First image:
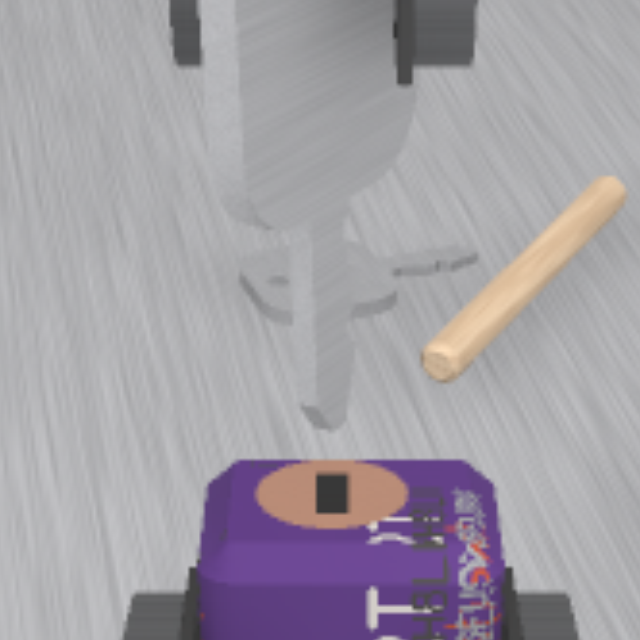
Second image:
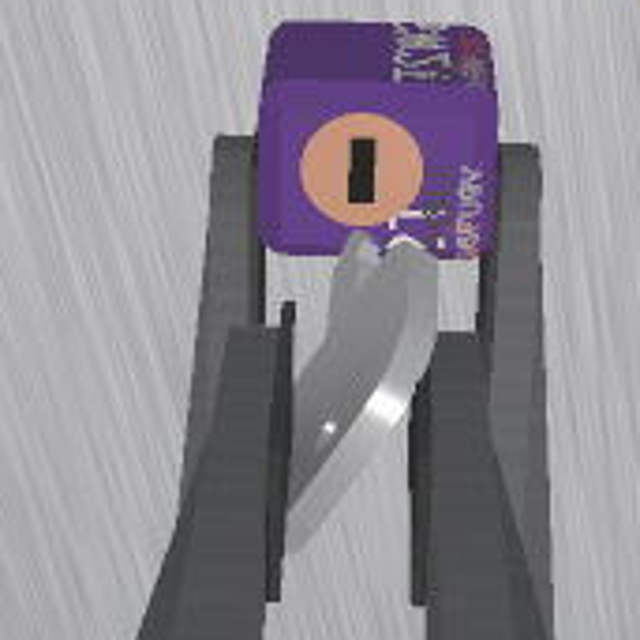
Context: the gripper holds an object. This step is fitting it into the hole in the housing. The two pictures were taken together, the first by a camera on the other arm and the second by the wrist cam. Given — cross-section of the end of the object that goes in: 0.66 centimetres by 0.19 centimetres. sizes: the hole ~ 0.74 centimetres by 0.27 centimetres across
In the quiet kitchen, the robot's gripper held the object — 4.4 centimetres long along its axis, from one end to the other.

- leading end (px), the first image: x=329, y=424
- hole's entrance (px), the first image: x=332, y=493
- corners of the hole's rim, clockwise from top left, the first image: x=316, y=473, x=348, y=473, x=348, y=513, x=315, y=513
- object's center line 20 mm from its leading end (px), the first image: x=321, y=181
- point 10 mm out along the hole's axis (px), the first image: x=331, y=383
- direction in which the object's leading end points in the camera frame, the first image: [0.03, 0.85, 0.53]
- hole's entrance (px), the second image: x=362, y=170
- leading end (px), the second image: x=359, y=239
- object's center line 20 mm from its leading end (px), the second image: x=350, y=334
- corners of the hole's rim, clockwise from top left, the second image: x=349, y=136, x=376, y=137, x=373, y=203, x=348, y=202
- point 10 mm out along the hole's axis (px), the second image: x=360, y=211
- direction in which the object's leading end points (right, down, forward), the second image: [0.04, -0.48, 0.87]
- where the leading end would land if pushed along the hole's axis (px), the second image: x=359, y=205
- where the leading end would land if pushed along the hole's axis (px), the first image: x=330, y=515
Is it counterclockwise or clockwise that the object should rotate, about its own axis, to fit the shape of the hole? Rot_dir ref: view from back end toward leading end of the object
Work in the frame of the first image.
counterclockwise
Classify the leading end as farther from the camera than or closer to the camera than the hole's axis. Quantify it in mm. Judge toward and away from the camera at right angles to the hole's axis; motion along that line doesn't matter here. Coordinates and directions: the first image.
3.9 mm closer
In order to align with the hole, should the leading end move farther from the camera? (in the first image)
yes
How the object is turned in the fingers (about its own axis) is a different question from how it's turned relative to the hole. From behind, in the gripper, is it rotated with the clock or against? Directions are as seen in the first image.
with
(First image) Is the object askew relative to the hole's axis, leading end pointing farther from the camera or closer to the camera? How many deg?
0.0°
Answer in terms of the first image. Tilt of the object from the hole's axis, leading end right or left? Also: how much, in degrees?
1.4° right
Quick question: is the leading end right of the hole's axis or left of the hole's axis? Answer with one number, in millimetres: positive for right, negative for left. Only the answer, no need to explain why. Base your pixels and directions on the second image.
-0.1
